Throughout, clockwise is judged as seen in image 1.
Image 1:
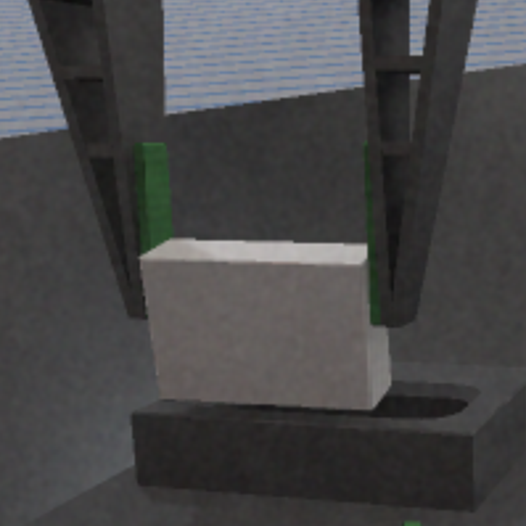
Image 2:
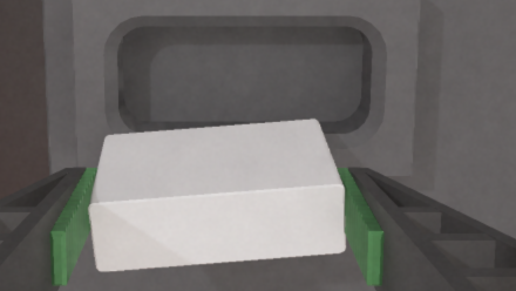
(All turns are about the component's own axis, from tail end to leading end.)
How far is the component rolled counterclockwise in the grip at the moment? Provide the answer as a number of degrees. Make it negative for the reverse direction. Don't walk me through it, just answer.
4
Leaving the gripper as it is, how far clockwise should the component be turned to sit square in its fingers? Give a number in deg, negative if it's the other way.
4
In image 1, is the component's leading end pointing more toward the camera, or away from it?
Away
